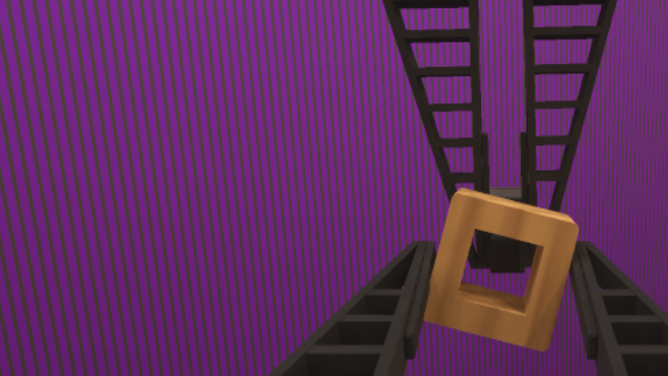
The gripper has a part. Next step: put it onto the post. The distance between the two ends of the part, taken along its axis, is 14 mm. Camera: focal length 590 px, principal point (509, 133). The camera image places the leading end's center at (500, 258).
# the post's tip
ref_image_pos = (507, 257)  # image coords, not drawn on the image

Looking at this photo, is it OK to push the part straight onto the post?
Not yet. Roll the part 14 deg anticlockwise, as seen from its tail end. Then push it straight on.
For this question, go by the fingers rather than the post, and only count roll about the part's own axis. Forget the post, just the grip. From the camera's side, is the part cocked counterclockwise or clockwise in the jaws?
clockwise
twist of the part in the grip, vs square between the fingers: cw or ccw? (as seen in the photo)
cw
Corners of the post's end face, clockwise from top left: (495, 245), (519, 245), (519, 269), (495, 269)
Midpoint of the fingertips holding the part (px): (501, 251)
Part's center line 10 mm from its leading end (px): (500, 268)
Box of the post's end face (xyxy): [495, 245, 519, 269]
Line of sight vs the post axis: 11 deg
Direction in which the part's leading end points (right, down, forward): [-0.01, 0.01, 1.00]
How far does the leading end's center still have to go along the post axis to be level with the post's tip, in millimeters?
Unclear when looking along the axis: probably 0 to 5 mm. A look from the side would settle it.
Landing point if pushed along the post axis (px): (500, 257)
